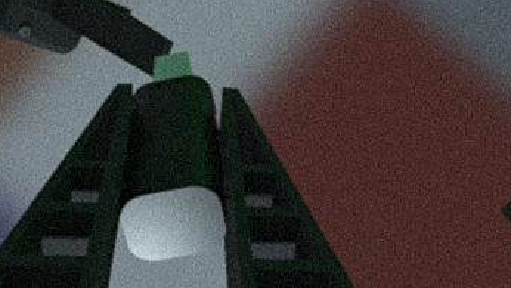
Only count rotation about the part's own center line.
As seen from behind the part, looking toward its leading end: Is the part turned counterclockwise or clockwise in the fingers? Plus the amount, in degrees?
Counterclockwise, 14°
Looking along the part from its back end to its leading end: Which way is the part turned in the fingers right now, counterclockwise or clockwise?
Counterclockwise
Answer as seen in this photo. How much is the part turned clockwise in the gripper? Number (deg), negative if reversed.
-14
